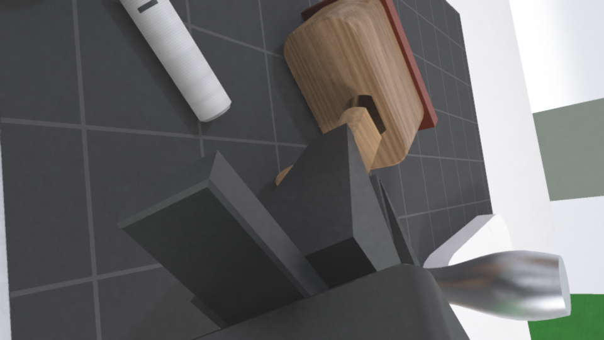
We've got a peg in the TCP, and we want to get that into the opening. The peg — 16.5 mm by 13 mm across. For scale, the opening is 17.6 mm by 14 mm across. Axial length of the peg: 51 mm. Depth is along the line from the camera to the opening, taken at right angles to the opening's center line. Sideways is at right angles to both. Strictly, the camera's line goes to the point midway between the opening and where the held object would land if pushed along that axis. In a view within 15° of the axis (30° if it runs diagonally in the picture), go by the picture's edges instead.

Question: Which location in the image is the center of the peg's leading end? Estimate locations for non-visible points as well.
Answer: [362, 124]

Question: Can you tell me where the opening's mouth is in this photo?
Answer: [366, 116]

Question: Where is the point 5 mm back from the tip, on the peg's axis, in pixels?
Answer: [358, 133]

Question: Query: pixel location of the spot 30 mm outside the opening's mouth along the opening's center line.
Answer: [337, 162]

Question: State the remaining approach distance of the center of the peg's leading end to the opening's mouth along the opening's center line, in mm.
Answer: 6 mm

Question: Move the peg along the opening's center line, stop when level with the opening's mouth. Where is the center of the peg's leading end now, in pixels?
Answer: [367, 116]

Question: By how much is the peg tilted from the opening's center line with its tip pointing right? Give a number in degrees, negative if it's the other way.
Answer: -6.6

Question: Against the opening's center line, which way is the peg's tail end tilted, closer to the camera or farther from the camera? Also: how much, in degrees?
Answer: 6.0° farther

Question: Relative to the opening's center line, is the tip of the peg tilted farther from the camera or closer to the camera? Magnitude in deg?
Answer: 6.0° closer

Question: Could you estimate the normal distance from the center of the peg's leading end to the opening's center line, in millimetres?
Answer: 0

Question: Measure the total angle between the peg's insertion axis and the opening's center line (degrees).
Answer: 8.9
